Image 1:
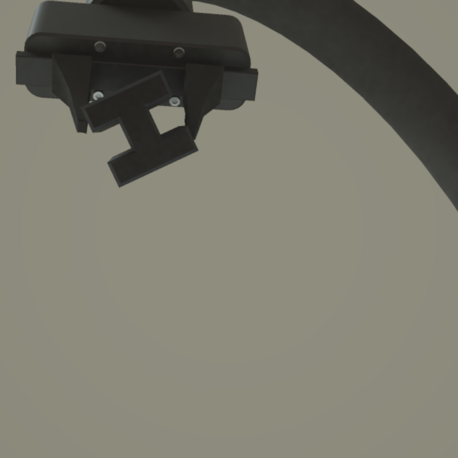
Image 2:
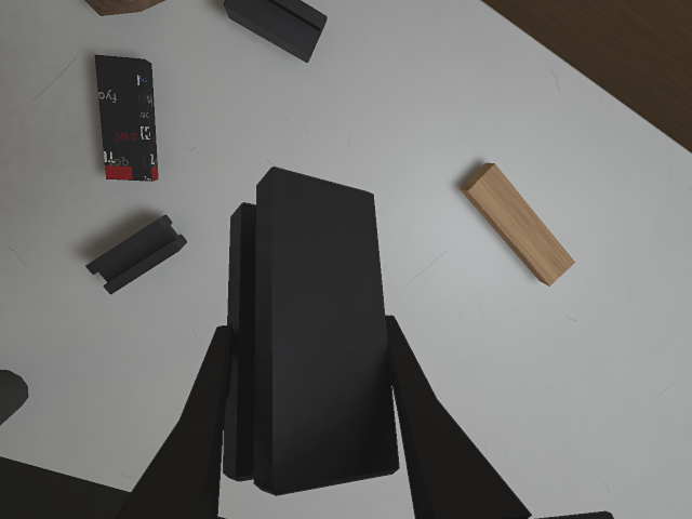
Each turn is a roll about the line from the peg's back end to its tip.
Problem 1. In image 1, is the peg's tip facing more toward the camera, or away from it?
toward

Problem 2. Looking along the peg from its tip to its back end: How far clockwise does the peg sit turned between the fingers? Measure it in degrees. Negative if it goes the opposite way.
-28

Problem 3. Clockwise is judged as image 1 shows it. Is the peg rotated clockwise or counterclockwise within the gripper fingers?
counterclockwise

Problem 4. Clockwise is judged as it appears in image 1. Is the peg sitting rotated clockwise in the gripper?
no
